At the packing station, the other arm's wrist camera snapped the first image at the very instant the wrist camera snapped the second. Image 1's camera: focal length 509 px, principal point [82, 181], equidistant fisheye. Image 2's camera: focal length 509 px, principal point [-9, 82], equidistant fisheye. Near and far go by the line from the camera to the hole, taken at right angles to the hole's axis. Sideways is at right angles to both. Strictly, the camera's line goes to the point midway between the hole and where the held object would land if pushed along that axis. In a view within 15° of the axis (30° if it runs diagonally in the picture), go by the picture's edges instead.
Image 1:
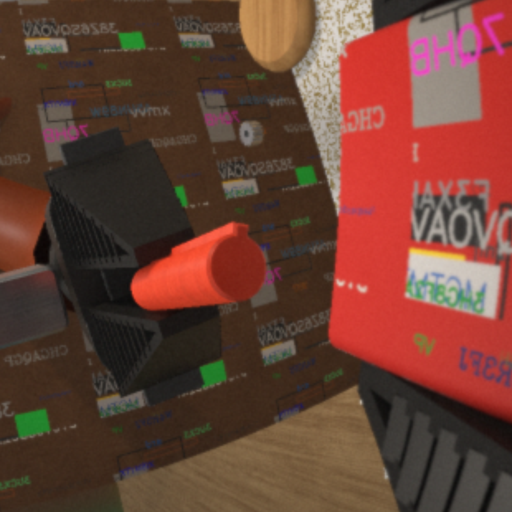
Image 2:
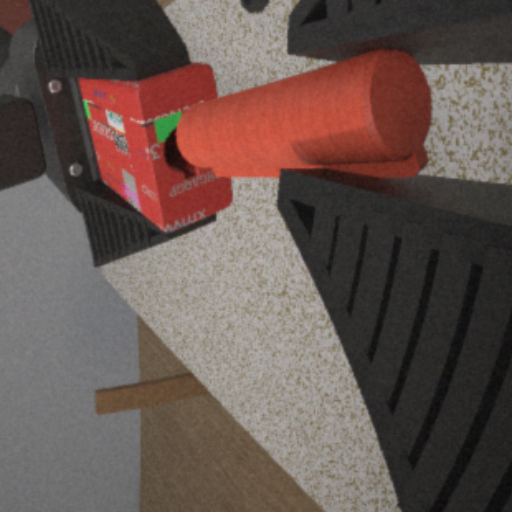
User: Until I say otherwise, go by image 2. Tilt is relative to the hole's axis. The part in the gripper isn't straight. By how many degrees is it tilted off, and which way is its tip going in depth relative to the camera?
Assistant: 9°, tip away from the camera
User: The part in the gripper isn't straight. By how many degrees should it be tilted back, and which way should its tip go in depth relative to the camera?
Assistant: 9°, tip toward the camera
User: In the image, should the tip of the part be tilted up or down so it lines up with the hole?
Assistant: up
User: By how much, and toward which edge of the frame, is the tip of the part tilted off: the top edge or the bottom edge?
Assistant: 12° toward the bottom edge
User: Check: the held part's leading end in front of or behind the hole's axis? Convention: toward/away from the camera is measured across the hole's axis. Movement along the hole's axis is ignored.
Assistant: In front
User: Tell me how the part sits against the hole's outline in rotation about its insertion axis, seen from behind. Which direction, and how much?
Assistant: Counterclockwise, 9 degrees
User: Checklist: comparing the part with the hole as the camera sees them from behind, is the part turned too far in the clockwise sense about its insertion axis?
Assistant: No
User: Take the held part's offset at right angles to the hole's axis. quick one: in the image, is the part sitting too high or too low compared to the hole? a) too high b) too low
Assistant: a
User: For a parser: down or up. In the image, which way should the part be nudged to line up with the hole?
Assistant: down
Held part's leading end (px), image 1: [238, 266]
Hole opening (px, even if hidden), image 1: [394, 204]
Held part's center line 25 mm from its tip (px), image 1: [190, 278]
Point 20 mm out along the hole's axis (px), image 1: [318, 201]
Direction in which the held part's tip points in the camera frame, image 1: [0.18, -0.27, -0.95]
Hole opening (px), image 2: [186, 147]
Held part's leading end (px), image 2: [203, 135]
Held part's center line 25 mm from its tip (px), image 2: [271, 125]
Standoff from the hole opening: 31 mm
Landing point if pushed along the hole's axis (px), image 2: [143, 113]
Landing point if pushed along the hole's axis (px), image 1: [335, 297]
